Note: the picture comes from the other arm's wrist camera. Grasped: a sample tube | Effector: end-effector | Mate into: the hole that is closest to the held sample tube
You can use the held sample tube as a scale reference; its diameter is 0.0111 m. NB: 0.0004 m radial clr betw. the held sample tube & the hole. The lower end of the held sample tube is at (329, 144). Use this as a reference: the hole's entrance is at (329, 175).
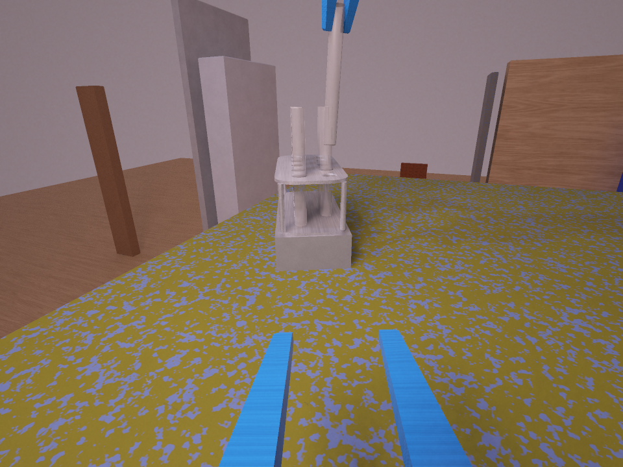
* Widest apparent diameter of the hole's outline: 13 px
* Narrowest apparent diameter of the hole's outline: 3 px
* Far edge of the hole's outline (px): (329, 173)
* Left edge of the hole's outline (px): (322, 175)
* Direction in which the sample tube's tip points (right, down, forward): [-0.04, 0.94, 0.35]
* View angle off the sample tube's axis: 84 degrees
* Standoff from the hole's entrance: 26.1 mm
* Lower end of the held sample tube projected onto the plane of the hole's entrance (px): (329, 175)
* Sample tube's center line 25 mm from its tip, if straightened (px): (329, 113)
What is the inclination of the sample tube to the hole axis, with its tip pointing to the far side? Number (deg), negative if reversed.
-1
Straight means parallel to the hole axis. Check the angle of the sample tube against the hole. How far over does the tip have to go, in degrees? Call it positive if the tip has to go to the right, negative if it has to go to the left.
+3°
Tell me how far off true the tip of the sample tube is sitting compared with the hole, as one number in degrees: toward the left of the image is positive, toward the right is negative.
3°
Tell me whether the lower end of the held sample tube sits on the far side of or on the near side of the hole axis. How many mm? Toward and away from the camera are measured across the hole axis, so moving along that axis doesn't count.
Unclear from this view: probably between 15.0 mm to the near side and 3.0 mm to the far side. I'd look again from closer, or from another side.
